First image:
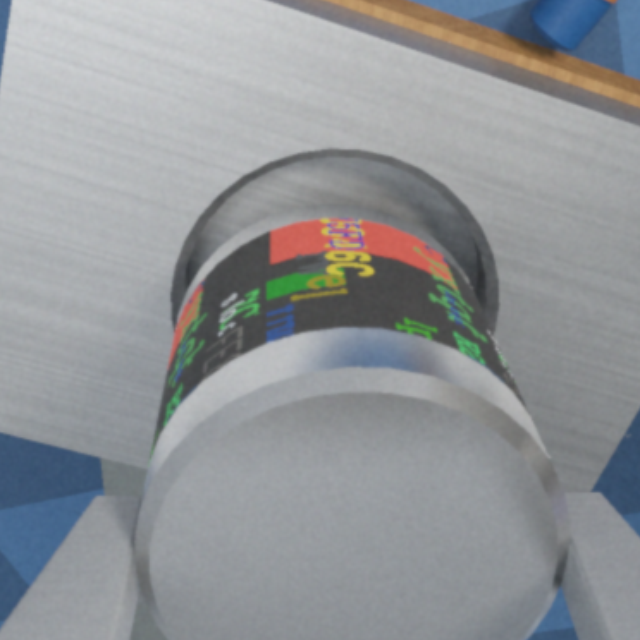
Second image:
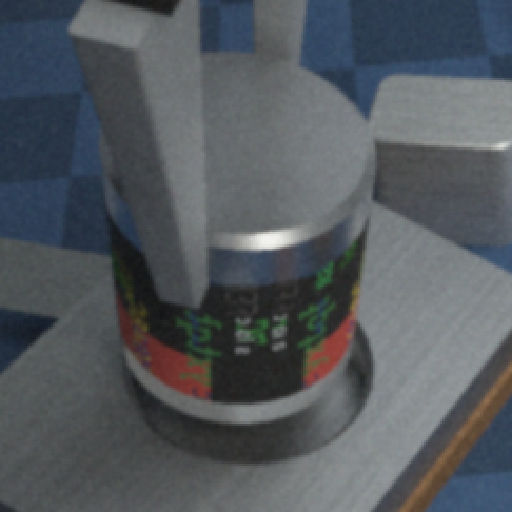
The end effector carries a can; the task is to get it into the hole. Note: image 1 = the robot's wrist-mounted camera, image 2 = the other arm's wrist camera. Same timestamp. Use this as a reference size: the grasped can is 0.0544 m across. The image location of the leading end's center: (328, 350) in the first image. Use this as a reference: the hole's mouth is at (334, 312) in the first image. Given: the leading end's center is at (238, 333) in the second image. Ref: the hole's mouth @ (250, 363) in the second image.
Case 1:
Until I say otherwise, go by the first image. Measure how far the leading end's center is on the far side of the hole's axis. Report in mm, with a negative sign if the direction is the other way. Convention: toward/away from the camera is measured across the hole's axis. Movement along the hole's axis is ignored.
3.2
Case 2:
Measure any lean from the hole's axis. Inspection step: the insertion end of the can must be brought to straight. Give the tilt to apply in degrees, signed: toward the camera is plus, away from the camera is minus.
2°
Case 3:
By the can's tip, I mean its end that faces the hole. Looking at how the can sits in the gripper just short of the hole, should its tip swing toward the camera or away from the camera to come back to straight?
Its tip should swing 2° toward the camera.
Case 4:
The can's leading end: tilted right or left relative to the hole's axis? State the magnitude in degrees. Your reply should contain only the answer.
left, 1°
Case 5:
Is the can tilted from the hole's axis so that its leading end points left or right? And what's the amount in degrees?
left, 1°
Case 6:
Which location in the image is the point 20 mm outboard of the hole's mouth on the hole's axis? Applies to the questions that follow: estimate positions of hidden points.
(338, 364)
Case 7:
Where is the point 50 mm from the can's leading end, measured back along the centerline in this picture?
(346, 511)
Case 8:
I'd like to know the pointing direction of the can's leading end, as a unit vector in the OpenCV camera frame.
[-0.02, -0.52, 0.85]
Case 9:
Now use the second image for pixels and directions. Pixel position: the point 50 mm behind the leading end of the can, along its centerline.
(239, 184)
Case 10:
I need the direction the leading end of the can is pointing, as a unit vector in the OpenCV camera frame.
[-0.17, 0.53, 0.83]
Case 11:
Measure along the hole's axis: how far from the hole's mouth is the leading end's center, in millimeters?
8.6 mm
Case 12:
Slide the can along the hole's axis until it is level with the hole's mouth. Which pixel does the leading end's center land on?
(238, 355)
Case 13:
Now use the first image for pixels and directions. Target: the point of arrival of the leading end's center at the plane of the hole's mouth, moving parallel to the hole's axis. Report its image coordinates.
(327, 328)
